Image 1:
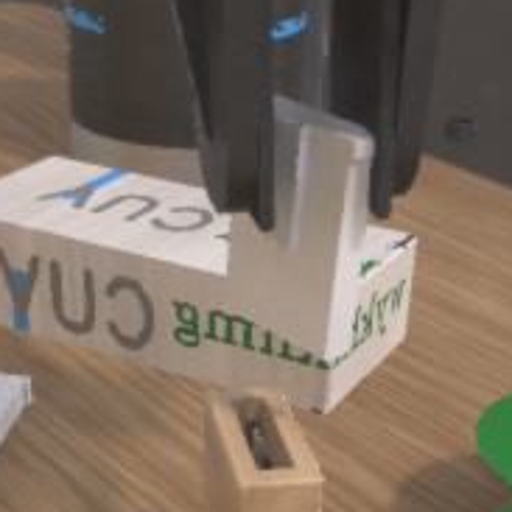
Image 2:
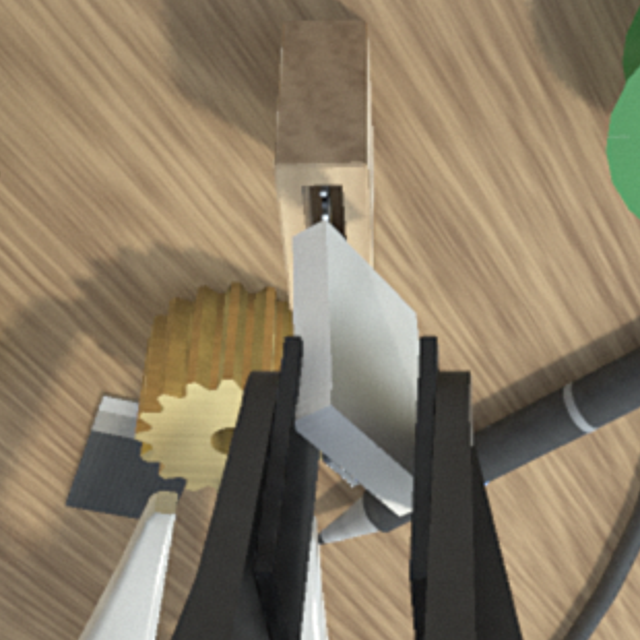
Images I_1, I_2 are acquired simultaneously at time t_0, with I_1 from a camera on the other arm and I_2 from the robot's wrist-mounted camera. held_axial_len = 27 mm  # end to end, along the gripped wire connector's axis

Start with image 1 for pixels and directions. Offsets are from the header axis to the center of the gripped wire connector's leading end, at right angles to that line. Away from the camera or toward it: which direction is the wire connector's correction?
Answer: Toward the camera.
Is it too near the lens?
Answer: No
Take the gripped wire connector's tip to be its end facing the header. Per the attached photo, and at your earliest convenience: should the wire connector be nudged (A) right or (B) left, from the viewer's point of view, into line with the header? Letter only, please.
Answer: B
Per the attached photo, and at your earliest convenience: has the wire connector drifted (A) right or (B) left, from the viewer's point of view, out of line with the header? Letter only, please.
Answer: A
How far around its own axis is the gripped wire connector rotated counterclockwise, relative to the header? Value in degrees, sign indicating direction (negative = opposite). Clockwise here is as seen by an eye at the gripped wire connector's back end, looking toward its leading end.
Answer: 31
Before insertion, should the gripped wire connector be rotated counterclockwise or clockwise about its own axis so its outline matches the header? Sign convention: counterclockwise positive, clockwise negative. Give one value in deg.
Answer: -31
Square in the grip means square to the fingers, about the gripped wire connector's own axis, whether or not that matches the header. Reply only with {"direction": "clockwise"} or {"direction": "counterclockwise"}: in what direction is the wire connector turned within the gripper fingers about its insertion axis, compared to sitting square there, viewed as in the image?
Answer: {"direction": "counterclockwise"}
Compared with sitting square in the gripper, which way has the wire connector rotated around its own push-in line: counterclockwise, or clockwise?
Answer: It has rotated counterclockwise, by 29 degrees.
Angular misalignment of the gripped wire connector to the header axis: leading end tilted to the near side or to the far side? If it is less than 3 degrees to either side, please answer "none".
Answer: none
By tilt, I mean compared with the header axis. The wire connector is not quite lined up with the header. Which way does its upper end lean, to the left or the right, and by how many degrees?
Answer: To the right, 3°
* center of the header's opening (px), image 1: (261, 431)
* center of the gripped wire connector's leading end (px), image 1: (284, 331)
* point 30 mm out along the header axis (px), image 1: (271, 204)
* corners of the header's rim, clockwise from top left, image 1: (229, 398), (264, 396), (295, 467), (257, 470)
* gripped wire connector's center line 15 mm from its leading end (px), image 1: (296, 217)
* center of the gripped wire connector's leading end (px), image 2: (356, 274)
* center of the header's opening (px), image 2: (326, 243)
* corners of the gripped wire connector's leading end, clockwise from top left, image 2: (292, 234), (325, 217), (415, 311), (384, 326)
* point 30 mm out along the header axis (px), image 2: (322, 433)
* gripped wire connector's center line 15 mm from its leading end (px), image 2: (362, 373)
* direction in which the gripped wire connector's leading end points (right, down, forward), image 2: [-0.10, -0.75, 0.65]
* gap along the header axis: 11.3 mm
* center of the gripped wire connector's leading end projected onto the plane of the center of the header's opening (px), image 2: (356, 208)
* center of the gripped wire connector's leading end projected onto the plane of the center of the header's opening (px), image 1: (280, 408)
